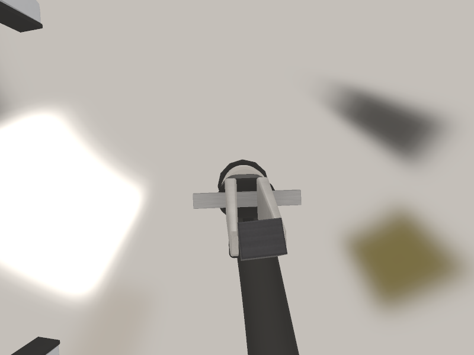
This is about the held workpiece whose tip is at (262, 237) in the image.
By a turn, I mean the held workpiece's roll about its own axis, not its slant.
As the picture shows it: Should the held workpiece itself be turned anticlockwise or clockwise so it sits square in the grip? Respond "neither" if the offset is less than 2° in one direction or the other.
clockwise

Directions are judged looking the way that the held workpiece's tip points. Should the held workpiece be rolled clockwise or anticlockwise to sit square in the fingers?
anticlockwise

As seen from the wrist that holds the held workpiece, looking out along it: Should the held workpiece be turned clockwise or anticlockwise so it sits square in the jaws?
anticlockwise

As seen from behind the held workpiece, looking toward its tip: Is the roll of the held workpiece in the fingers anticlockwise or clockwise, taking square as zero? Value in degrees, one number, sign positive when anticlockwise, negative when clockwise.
-4
